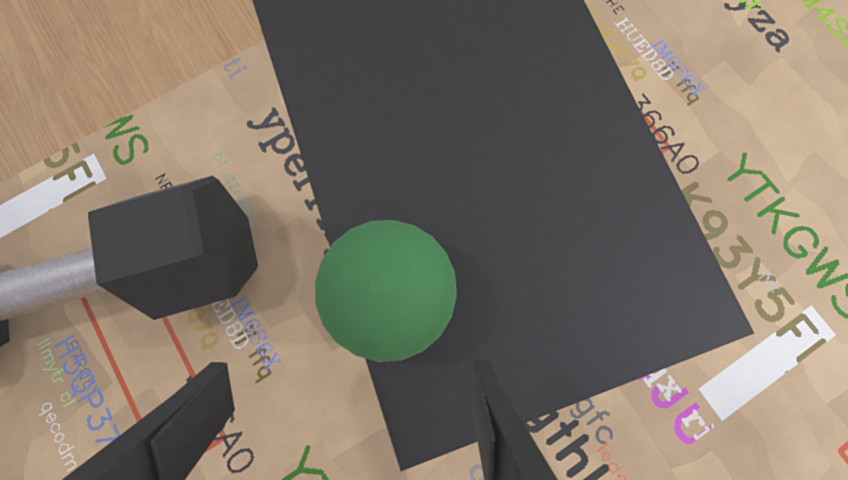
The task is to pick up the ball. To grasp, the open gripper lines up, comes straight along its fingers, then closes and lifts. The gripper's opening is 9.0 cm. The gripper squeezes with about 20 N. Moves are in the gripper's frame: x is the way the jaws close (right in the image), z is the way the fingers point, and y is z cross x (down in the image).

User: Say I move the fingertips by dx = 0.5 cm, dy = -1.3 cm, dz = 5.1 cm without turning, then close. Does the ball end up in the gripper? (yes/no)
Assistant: yes

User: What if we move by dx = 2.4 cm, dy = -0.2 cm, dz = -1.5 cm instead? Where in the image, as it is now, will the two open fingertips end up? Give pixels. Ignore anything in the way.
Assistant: (280, 409) and (551, 407)

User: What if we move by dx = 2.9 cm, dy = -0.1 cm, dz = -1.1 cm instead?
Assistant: (299, 403) and (562, 401)
